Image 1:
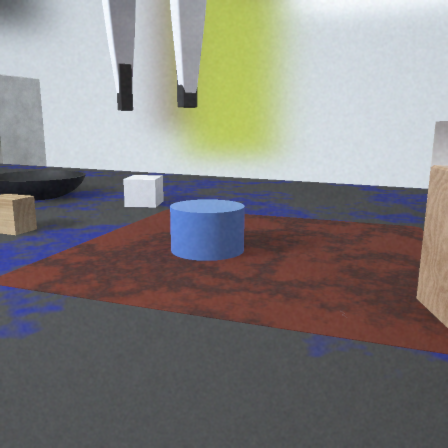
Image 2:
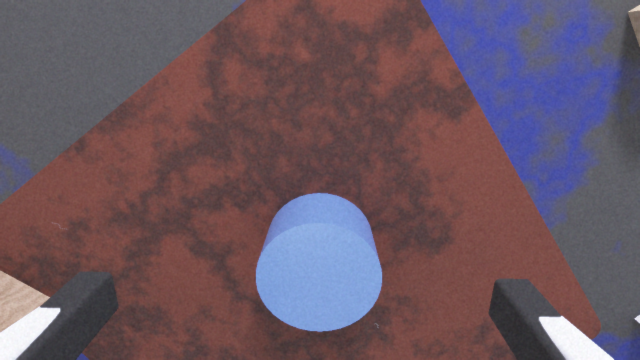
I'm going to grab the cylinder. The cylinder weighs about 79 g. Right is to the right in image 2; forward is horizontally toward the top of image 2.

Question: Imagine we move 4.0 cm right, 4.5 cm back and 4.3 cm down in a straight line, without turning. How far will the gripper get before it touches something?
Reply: All the way
